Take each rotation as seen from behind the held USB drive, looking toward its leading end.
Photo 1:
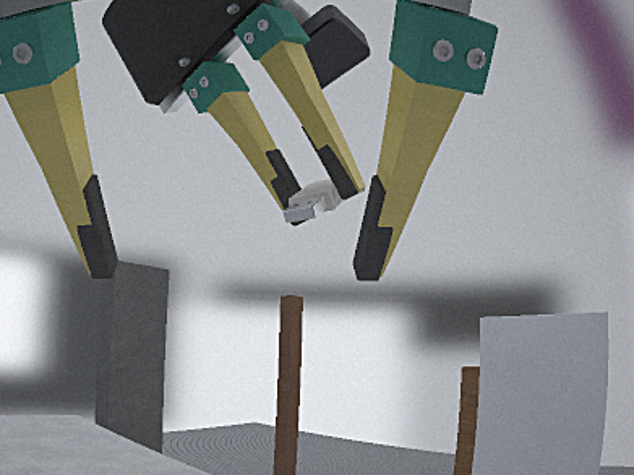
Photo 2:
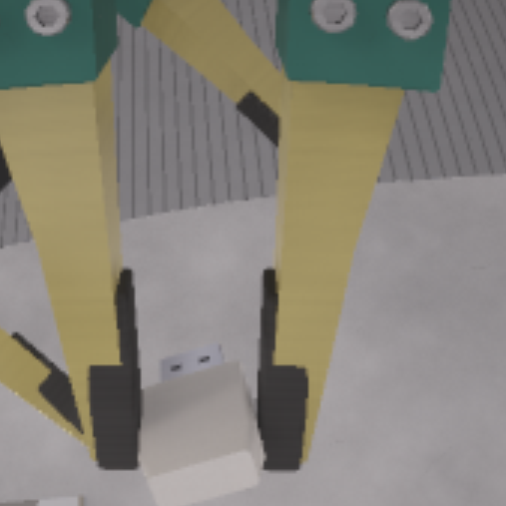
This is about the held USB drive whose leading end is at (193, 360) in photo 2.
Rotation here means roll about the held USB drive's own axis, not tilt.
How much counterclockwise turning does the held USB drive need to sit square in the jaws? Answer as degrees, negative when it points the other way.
-17
